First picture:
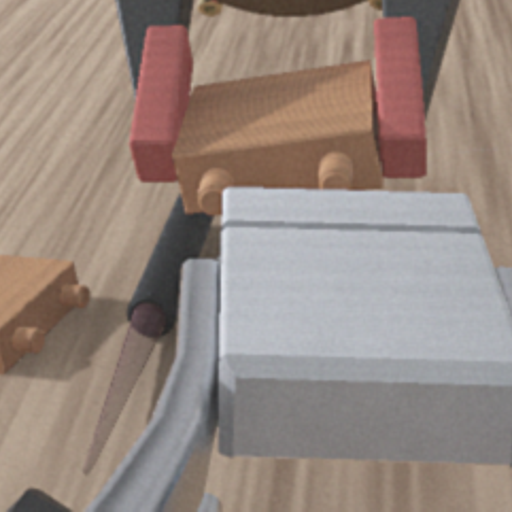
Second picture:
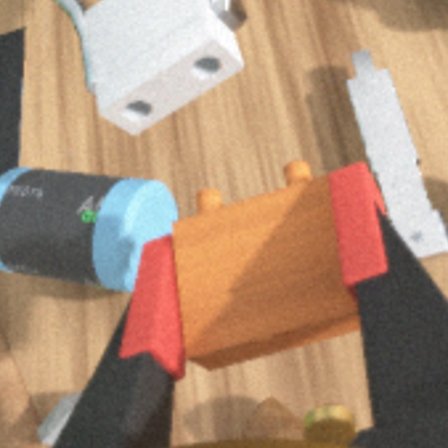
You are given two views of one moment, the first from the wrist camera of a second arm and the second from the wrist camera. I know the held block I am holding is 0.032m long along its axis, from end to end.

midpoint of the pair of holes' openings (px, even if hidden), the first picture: [343, 234]
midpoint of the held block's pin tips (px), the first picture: [274, 194]
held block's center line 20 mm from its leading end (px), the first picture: [282, 130]
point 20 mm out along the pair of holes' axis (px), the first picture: [331, 154]
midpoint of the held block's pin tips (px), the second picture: [250, 179]
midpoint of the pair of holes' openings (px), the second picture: [171, 89]
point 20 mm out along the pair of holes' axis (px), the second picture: [190, 167]
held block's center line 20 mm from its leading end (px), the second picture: [270, 276]
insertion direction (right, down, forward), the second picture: [-0.26, -0.76, 0.59]
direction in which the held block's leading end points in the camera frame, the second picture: [-0.18, -0.81, 0.56]
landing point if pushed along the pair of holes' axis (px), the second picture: [223, 90]
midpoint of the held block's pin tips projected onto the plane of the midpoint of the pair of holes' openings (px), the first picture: [279, 292]
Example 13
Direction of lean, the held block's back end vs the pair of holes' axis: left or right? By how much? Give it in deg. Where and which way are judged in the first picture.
6° right
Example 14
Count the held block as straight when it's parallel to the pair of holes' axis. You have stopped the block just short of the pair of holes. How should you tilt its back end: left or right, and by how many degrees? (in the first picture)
Left, 6°
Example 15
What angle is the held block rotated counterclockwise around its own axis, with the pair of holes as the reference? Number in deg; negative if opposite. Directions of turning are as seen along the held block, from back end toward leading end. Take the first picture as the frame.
-13
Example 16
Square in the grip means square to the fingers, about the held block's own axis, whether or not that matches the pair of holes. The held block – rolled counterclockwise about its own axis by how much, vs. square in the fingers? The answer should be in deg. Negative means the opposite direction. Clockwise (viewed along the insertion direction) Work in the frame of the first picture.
-7
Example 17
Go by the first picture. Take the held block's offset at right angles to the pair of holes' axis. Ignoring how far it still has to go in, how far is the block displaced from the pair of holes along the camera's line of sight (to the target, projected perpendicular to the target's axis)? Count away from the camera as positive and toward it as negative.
+7.6 mm
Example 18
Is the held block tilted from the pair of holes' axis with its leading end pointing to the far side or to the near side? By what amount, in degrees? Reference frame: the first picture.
1° to the near side
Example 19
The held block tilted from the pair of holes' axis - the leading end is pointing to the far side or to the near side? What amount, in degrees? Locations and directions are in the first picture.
1° to the near side
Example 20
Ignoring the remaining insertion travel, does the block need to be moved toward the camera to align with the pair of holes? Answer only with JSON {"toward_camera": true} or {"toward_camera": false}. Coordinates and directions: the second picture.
{"toward_camera": true}
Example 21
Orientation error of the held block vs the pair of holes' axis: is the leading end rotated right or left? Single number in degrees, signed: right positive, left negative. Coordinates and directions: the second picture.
5
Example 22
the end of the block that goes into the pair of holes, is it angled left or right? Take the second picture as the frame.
right
